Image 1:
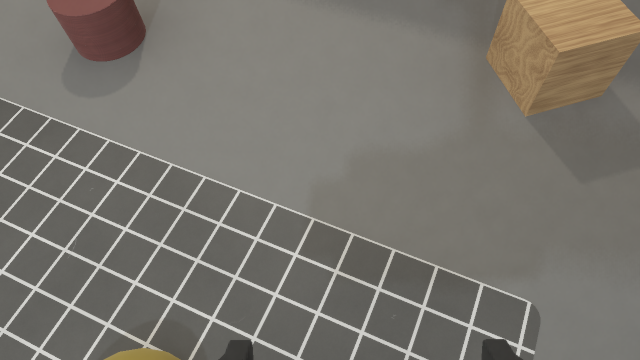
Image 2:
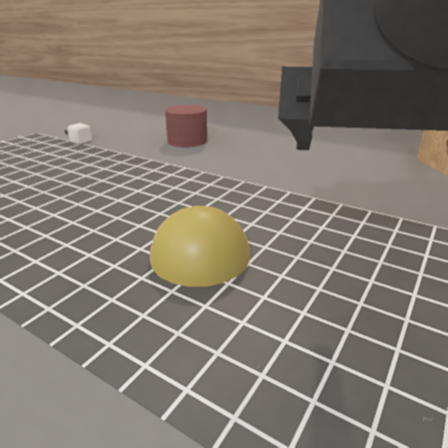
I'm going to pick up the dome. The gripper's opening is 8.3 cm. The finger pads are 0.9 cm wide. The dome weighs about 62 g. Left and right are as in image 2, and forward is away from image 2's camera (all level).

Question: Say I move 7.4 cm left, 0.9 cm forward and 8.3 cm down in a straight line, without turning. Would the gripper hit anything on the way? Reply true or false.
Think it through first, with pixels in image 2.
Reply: Path of the gripper's tip: [376, 145] to [254, 248]
Height above the table: 8.2 cm to -0.1 cm
After 6.7 cm, a finger hits the dome at [228, 214].
Answer: true
